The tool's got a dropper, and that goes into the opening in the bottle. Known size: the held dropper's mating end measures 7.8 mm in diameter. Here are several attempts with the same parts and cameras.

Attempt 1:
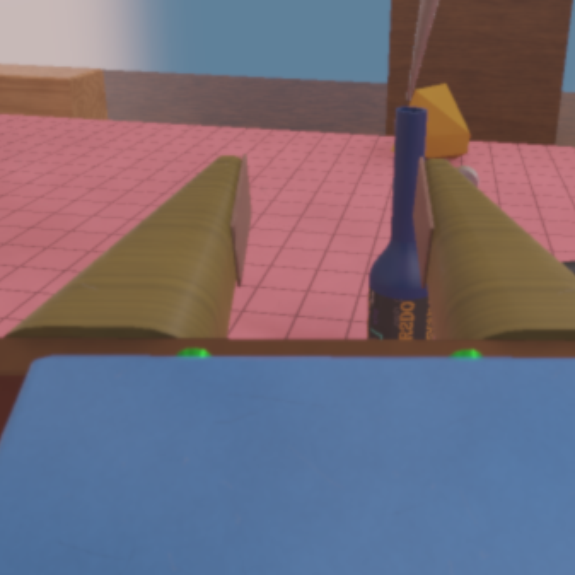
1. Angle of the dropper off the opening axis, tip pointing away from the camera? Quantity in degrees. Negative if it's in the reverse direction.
4
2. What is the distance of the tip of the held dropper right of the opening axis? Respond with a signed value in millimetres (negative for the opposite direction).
-1.4
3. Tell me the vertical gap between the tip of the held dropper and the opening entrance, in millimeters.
2.9

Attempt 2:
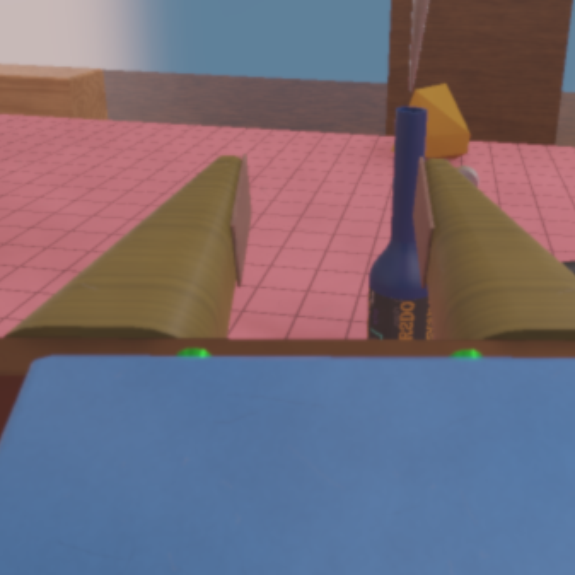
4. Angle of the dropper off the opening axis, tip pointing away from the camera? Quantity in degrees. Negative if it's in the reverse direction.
1
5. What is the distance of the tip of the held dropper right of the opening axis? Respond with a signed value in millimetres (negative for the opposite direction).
-0.8
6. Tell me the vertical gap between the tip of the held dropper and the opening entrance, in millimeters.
7.2

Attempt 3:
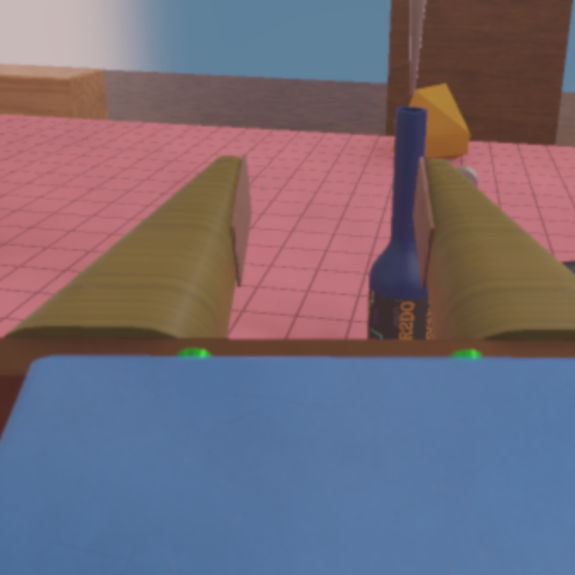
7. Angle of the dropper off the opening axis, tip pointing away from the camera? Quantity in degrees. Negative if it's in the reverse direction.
0
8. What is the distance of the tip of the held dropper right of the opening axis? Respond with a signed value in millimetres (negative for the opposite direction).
0.0
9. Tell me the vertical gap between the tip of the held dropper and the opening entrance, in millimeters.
5.4

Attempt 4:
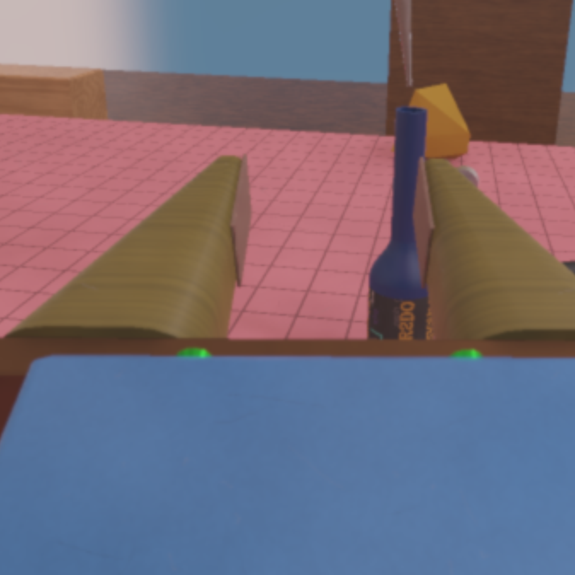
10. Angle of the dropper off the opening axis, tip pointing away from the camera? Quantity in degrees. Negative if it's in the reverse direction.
-3
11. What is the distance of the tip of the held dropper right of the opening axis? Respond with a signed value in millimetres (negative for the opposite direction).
-1.2
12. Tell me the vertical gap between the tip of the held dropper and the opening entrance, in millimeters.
9.0

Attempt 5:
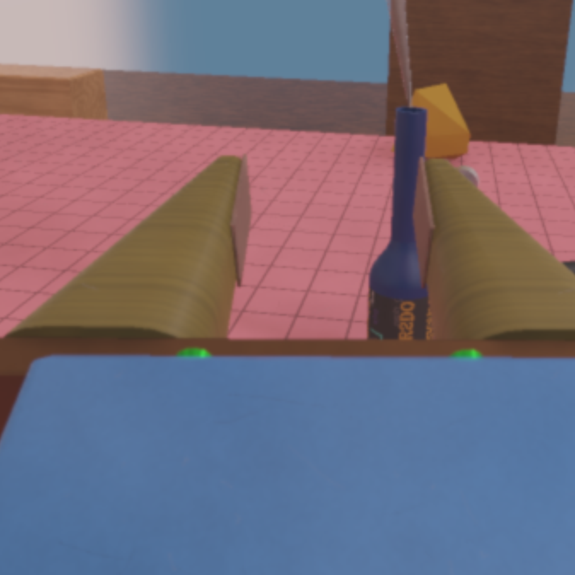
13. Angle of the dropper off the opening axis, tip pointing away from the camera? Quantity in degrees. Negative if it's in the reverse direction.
-4
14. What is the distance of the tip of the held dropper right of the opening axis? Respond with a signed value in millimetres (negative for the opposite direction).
-0.5
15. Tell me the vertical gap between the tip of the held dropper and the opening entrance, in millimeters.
0.3

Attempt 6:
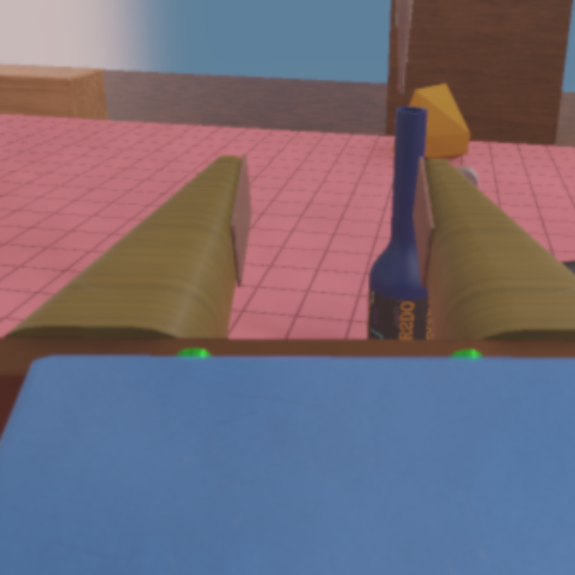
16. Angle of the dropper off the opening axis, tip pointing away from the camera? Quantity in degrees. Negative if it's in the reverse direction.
1
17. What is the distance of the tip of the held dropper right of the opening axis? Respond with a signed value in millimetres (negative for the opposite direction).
-4.2
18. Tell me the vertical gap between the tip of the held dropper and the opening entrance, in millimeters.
5.3

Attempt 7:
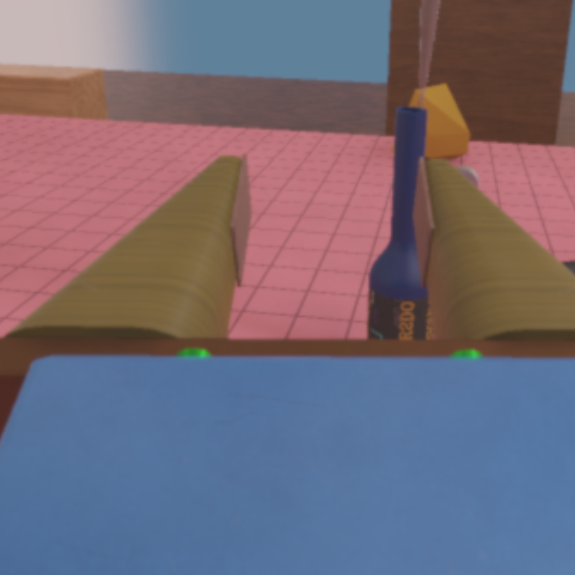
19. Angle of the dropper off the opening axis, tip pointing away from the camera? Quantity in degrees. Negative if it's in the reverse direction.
6
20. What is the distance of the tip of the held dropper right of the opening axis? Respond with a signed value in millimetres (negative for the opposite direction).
3.1
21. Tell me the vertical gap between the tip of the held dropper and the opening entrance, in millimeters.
0.2

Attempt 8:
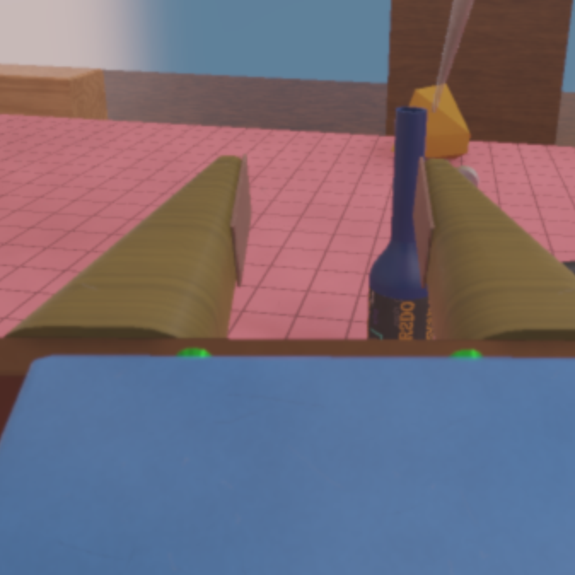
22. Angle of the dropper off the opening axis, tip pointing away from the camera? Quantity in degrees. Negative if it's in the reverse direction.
-1
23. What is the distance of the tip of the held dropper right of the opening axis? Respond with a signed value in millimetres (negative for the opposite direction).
7.8
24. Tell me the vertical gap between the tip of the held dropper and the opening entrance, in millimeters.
0.3
